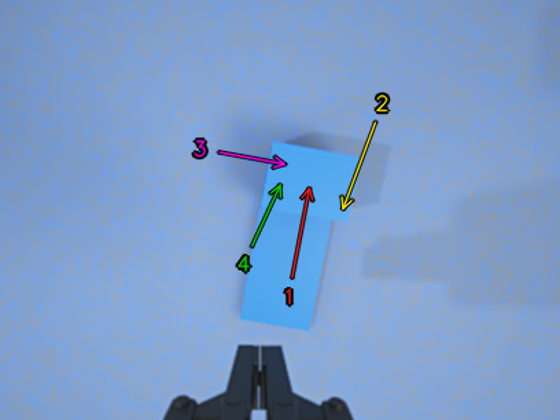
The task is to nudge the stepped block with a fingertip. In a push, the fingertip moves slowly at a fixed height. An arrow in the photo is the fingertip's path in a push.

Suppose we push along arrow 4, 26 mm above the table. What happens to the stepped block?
It slides, and turns clockwise by about 5° (seen from above).
